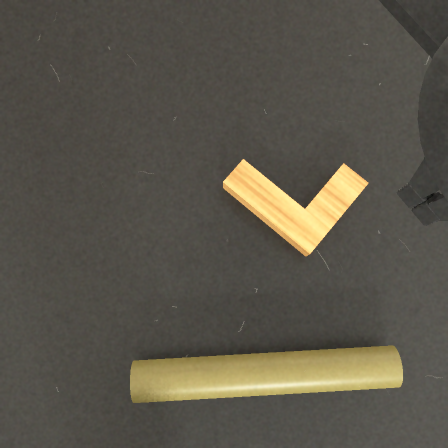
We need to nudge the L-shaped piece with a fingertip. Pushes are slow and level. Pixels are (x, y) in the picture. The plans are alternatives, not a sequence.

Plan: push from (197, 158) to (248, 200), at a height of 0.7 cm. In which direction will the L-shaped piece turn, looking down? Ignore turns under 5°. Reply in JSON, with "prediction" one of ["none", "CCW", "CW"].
{"prediction": "CCW"}

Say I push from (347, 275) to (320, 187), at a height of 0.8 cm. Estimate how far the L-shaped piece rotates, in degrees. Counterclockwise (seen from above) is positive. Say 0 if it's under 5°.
30

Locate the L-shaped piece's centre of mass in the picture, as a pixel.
(296, 204)

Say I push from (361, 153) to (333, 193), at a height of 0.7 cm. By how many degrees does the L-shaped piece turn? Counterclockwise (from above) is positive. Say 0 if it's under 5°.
-13

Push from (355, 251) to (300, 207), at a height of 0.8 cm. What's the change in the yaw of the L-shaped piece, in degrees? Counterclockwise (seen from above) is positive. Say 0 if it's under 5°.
0

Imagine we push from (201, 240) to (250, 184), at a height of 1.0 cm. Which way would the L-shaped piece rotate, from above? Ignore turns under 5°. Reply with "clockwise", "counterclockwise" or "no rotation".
clockwise

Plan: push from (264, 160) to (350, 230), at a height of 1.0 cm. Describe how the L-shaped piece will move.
It slides, and turns clockwise by about 20° (seen from above).

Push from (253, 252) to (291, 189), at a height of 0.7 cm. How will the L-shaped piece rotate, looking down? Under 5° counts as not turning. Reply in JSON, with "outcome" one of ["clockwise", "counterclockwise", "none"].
{"outcome": "clockwise"}

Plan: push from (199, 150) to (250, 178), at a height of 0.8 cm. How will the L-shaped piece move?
It slides along with almost no turn.

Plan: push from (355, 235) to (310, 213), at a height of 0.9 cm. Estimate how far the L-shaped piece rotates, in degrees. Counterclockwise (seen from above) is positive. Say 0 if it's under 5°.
0

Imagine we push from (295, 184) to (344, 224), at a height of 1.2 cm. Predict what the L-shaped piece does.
It slides, and turns clockwise by about 15° (seen from above).

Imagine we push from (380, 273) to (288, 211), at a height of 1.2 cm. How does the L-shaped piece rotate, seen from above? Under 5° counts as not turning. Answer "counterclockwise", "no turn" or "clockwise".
clockwise

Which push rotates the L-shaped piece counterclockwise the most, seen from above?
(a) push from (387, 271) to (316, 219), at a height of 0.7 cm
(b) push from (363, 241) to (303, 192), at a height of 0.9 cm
(b)
